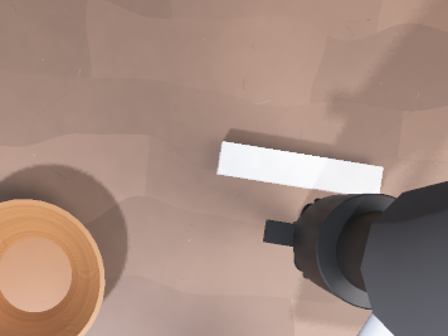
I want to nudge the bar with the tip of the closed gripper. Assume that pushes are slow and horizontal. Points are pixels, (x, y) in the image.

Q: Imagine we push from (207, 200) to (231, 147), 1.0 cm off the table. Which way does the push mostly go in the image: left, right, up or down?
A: up

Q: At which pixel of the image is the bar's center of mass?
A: (298, 170)

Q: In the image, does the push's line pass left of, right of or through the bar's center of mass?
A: Left of it

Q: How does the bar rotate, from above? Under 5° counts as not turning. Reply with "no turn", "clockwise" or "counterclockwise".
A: clockwise
